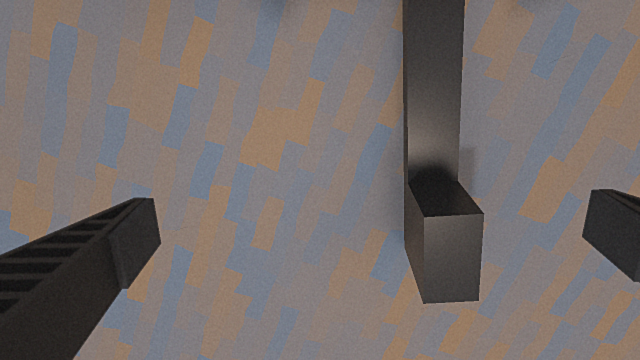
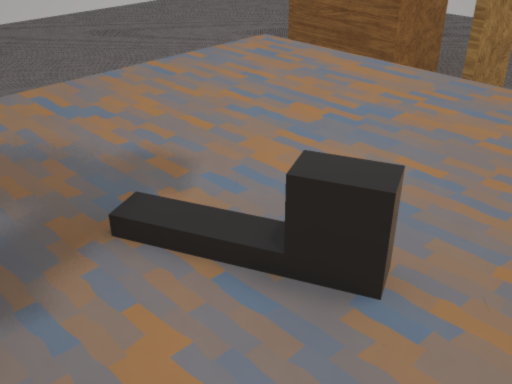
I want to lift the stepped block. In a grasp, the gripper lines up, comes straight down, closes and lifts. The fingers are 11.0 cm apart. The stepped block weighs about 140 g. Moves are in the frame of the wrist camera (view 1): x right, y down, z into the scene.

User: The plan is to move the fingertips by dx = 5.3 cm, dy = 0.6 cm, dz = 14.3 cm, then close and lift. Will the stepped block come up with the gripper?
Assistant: Yes
